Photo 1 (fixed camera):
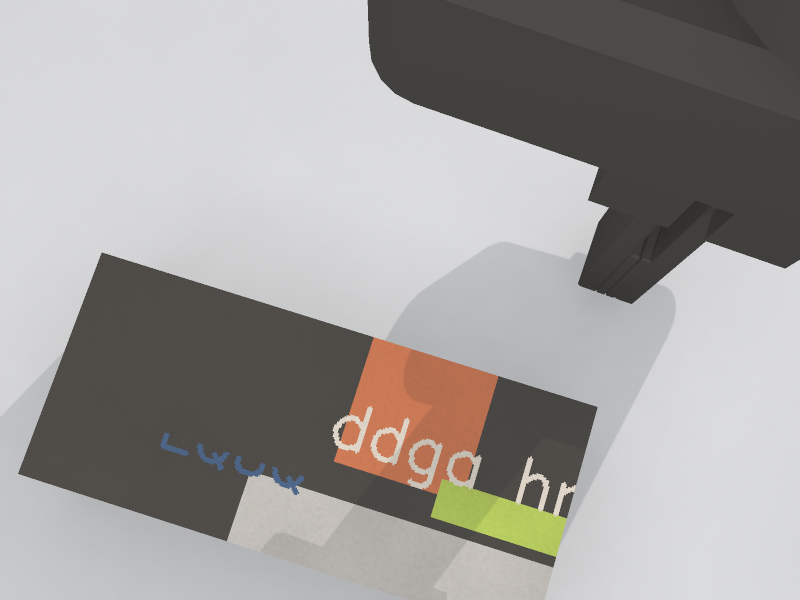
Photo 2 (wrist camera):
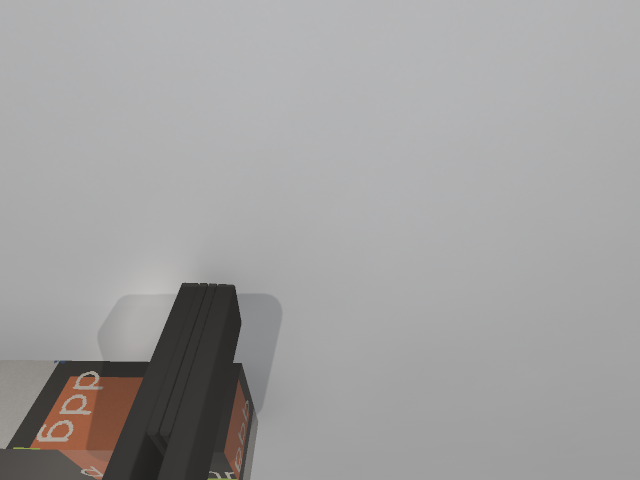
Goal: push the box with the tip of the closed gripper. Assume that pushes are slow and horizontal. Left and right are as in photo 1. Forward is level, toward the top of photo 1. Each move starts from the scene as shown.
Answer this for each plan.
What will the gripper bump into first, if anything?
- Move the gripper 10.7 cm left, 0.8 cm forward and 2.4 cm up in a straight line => Nothing
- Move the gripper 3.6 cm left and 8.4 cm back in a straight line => The box
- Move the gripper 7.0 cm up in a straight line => Nothing
